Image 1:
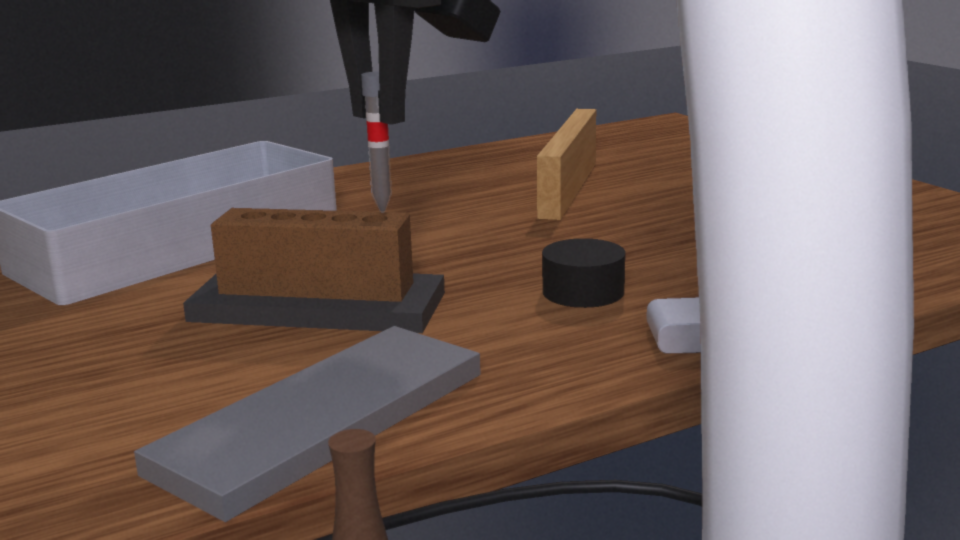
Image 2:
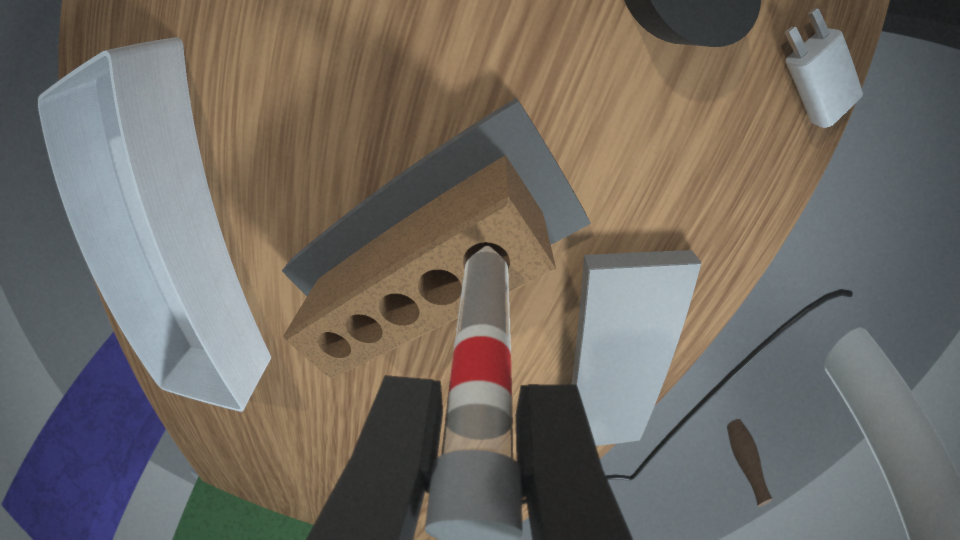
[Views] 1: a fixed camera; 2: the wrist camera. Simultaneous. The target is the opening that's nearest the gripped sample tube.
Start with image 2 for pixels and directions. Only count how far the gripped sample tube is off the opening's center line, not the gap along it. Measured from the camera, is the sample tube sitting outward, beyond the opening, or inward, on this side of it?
Inward
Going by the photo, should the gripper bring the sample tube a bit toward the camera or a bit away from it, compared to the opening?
A bit away from the camera, 6.6 mm.
